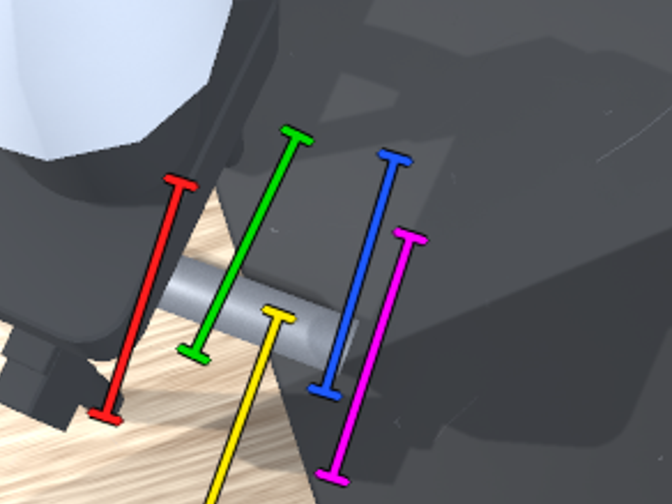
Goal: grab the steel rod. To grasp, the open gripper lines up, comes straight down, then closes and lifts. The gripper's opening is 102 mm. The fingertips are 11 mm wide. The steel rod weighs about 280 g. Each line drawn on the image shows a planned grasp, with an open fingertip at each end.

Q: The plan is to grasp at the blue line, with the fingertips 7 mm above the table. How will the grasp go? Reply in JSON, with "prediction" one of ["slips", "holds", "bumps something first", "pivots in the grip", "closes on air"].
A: {"prediction": "holds"}
